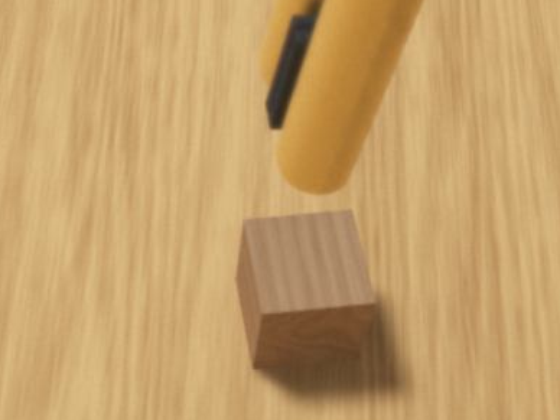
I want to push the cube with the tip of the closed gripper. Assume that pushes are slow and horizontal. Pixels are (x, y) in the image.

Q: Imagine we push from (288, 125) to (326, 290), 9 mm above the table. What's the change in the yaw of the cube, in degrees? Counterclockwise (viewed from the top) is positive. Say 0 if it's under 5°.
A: -59
